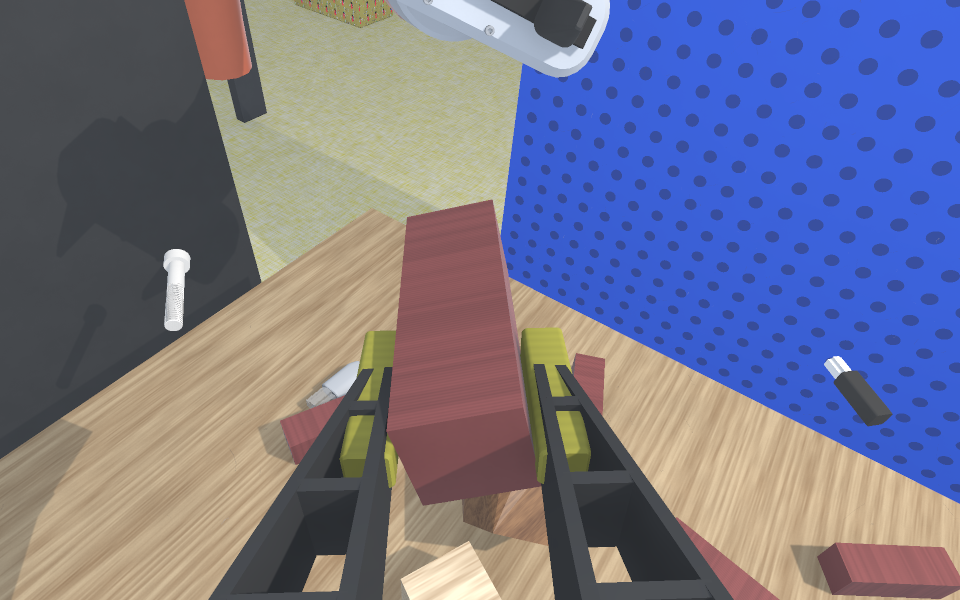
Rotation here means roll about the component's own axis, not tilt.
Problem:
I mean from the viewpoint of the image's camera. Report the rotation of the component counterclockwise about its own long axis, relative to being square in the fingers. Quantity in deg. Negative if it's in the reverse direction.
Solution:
12
